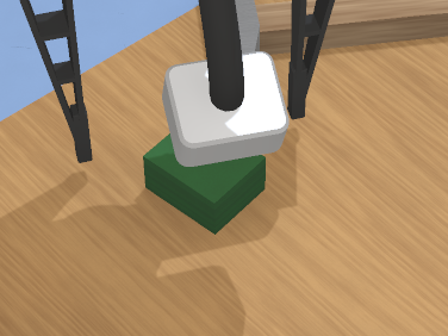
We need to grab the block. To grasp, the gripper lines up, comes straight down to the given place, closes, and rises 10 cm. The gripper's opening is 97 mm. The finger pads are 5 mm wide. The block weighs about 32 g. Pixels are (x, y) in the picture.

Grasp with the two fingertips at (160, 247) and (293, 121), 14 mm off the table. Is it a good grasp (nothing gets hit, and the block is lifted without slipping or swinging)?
Yes.
